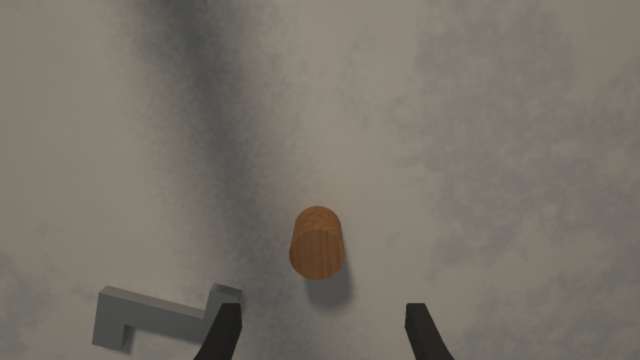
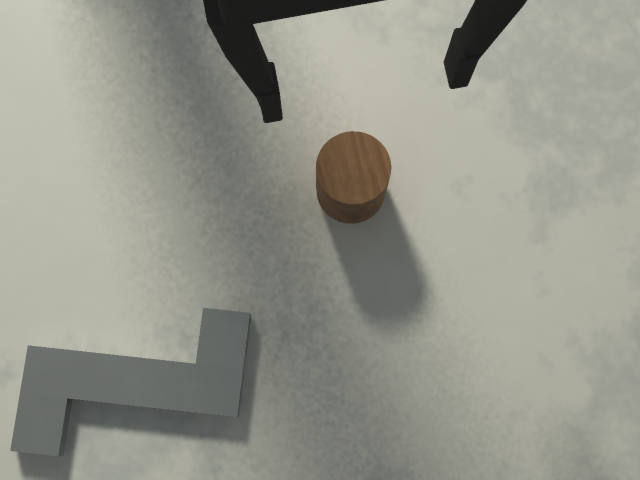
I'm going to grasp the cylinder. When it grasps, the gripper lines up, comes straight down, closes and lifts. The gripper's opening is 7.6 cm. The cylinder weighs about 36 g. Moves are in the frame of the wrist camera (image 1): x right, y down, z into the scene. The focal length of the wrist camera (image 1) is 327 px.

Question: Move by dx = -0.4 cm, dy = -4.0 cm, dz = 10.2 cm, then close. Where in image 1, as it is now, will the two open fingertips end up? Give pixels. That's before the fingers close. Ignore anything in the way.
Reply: [268, 210] and [366, 209]

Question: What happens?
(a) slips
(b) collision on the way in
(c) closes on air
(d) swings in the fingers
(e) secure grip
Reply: a
